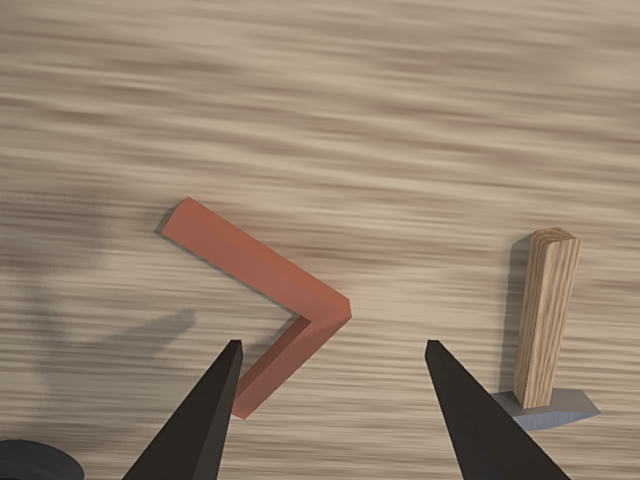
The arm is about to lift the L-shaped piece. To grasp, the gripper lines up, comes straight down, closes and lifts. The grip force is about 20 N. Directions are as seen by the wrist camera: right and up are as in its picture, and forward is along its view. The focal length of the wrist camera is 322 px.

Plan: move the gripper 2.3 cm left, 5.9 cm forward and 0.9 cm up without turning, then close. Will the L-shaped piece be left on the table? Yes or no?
No
